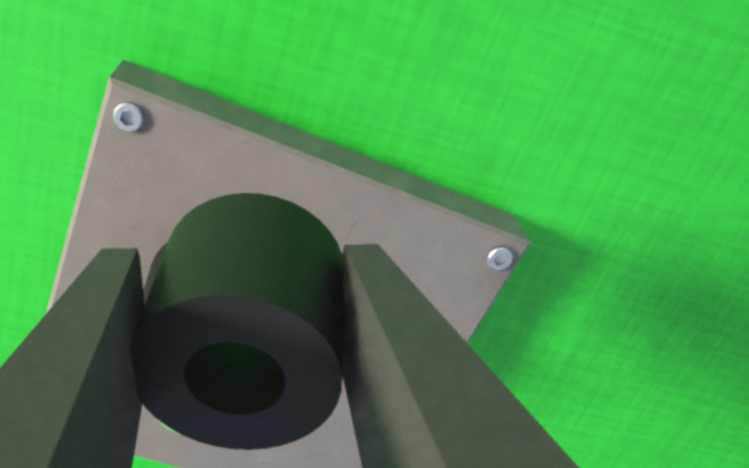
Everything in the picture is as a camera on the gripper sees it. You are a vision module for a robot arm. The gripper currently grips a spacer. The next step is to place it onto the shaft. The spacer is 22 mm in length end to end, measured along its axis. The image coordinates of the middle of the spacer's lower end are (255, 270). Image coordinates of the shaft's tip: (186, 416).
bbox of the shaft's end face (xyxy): [164, 399, 208, 433]
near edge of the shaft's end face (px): (188, 399)
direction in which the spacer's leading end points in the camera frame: [0.06, -0.64, 0.76]

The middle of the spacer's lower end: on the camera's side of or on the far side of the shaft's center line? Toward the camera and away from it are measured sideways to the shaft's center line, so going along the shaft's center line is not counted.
camera's side

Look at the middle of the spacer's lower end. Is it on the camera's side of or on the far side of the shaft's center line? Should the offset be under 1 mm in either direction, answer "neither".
camera's side
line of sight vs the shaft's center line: 40 degrees
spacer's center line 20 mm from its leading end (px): (236, 369)
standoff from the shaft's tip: 4 mm

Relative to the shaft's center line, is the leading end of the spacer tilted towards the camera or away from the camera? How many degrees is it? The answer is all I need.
towards, 9 degrees

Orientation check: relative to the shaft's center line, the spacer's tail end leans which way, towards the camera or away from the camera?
away
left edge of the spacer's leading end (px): (165, 256)
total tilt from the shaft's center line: 10 degrees
